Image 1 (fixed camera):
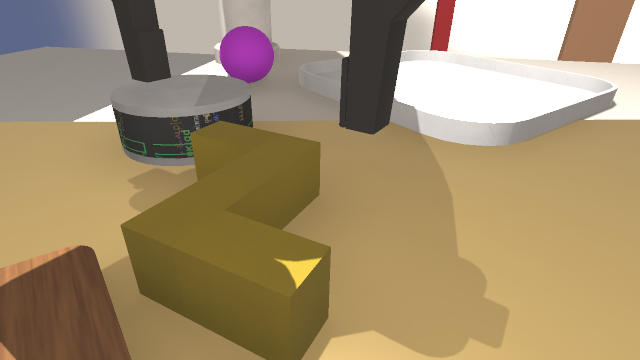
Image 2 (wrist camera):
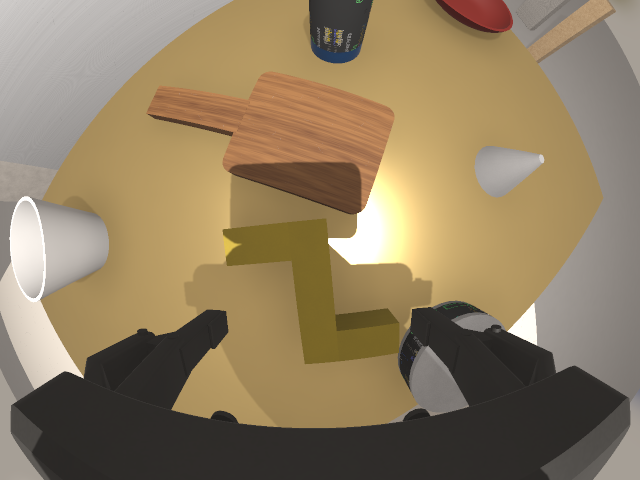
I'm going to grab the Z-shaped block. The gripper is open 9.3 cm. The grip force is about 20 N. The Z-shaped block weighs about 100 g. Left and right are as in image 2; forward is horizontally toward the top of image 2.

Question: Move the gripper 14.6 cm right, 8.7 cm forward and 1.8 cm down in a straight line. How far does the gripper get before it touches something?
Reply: All the way
